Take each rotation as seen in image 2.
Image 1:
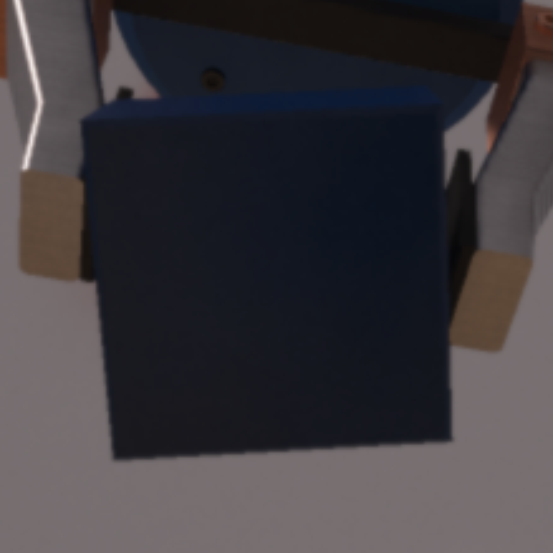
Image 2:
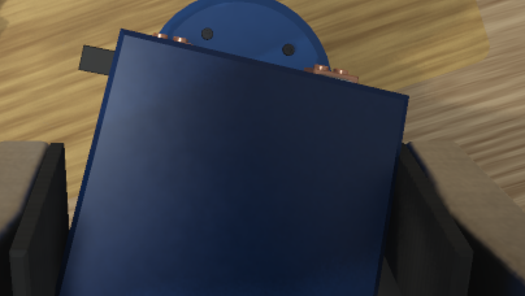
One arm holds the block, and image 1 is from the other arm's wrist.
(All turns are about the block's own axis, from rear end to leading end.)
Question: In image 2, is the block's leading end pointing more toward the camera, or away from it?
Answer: Away
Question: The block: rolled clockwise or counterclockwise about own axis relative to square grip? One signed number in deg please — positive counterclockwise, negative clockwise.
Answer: -13
